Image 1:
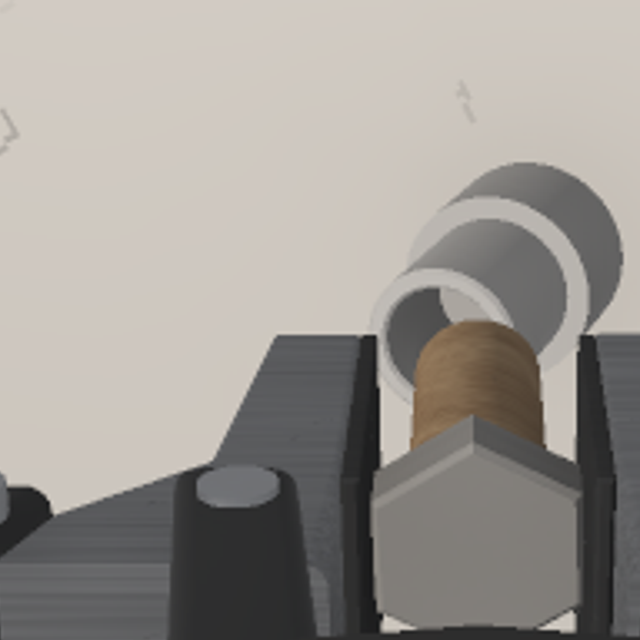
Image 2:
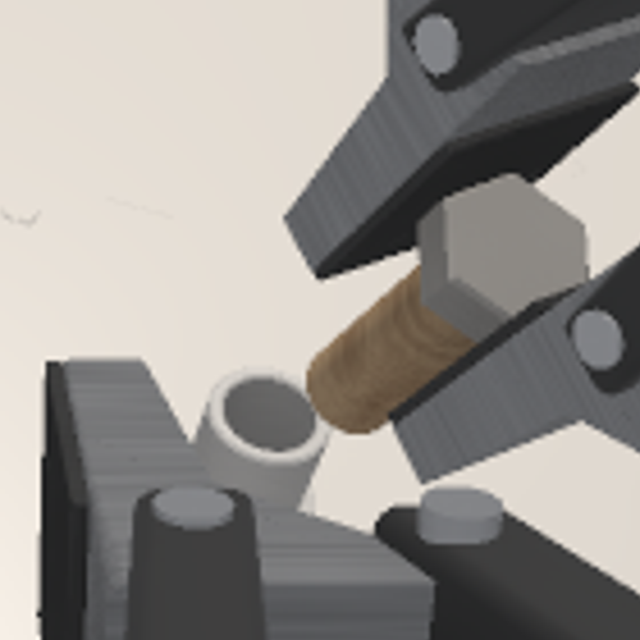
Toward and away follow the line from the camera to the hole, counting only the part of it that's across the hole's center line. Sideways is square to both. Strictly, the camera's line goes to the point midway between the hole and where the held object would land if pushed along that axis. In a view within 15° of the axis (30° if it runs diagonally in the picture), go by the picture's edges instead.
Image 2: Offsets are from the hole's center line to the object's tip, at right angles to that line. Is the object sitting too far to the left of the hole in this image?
No

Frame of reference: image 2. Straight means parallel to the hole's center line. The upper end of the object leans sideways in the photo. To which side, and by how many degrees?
Right, 15.5°

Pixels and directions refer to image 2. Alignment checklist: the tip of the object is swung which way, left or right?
left

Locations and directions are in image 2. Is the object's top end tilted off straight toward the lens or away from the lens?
Toward the lens, 11.7 degrees.

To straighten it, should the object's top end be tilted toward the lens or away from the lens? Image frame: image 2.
Away from the lens, 11.7 degrees.

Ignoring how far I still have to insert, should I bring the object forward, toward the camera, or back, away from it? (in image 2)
I should bring it back.

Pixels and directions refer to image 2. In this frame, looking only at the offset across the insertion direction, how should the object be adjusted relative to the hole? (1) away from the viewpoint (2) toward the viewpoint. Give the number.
1

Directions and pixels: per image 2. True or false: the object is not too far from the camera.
True
